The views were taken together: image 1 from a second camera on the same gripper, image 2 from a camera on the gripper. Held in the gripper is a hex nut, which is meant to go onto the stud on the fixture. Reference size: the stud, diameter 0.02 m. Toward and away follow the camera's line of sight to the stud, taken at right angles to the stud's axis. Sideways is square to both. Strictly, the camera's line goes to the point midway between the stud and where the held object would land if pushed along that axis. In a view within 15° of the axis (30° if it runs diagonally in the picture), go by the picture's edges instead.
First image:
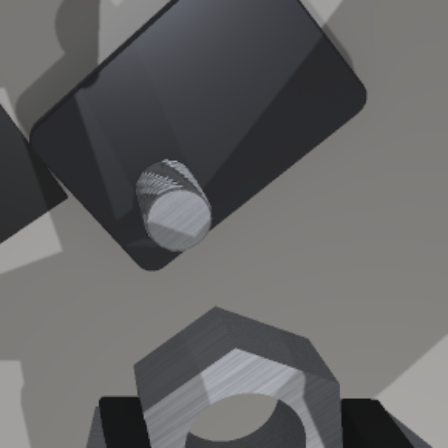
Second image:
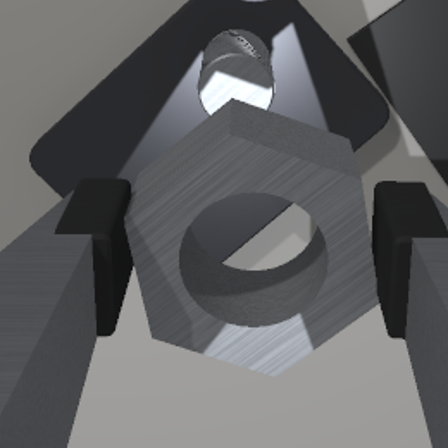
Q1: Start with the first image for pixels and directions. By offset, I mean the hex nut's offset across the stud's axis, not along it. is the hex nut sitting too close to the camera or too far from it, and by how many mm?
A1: too far from the camera, 2.7 mm

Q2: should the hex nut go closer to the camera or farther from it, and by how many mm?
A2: closer to the camera, 2.7 mm

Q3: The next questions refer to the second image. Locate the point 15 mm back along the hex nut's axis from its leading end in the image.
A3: (253, 255)

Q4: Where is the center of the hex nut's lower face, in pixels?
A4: (253, 211)

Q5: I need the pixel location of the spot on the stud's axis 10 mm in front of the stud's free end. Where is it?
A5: (235, 101)

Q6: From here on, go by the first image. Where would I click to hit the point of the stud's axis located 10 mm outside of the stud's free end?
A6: (183, 231)

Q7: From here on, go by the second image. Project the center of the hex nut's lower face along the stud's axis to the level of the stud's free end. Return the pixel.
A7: (249, 74)

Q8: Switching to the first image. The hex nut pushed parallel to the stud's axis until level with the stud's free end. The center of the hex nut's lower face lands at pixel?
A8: (166, 234)

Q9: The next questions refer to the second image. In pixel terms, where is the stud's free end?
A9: (236, 91)

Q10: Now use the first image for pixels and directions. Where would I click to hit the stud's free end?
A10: (179, 220)

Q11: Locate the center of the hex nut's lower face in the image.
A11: (224, 394)

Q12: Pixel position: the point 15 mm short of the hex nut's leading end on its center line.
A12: (242, 439)

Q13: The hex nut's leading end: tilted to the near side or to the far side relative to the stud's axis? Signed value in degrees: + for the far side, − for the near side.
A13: 1

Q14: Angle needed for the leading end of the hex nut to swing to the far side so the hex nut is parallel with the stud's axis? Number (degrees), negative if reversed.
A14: -1

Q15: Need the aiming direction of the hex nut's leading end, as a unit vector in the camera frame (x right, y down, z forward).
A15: [0.00, -0.35, 0.94]

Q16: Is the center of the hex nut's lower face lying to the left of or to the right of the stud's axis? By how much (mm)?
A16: left, 4.7 mm

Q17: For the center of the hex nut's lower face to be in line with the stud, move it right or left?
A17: right
